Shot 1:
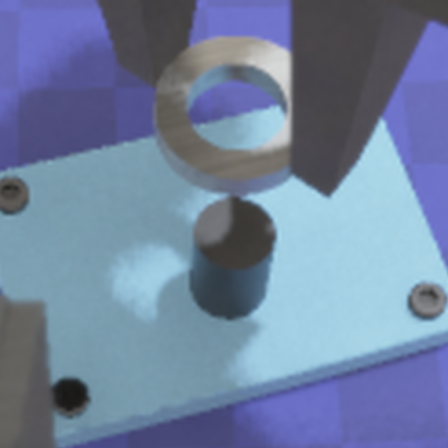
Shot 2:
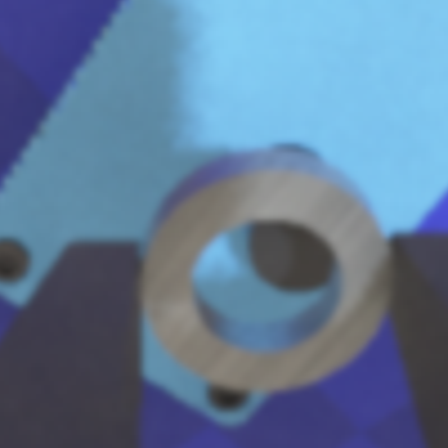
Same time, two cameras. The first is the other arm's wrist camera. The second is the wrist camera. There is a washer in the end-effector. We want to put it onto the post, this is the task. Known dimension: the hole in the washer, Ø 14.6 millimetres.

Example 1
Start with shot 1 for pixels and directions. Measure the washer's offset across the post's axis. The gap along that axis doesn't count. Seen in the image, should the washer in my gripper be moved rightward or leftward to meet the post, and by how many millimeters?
Rightward, 2.0 mm

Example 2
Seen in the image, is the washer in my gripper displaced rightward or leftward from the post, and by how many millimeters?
Leftward, 2.0 mm

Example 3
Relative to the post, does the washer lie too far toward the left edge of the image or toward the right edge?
It lies too far toward the left edge.

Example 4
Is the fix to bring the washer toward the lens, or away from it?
Toward the lens, 8.7 mm.
